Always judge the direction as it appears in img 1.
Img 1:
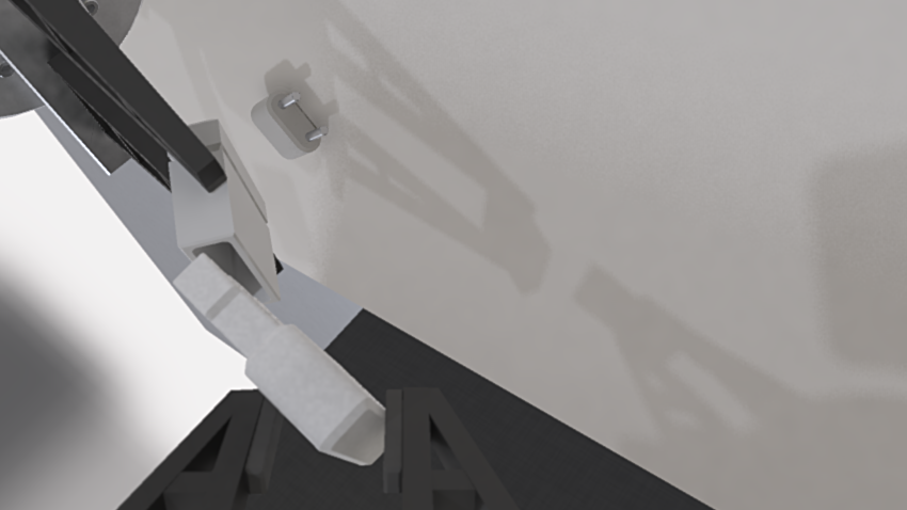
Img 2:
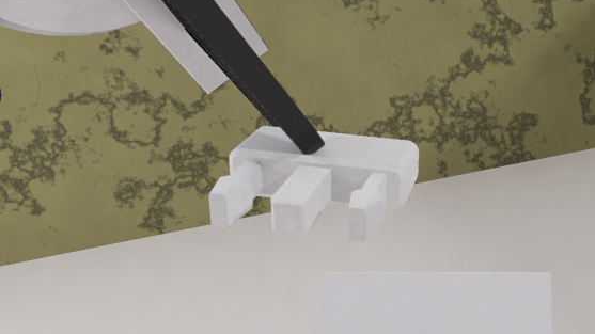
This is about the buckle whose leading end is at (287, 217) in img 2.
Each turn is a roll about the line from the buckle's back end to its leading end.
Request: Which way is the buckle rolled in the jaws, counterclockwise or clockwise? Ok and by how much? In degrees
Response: counterclockwise, 10°

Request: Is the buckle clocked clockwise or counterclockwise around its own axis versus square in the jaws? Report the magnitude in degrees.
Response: counterclockwise, 10°
